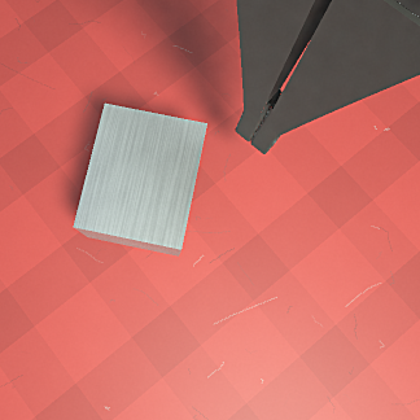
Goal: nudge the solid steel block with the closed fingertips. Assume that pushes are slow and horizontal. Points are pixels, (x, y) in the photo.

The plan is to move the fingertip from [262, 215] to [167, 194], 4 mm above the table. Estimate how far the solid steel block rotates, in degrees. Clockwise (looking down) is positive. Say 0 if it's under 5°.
0
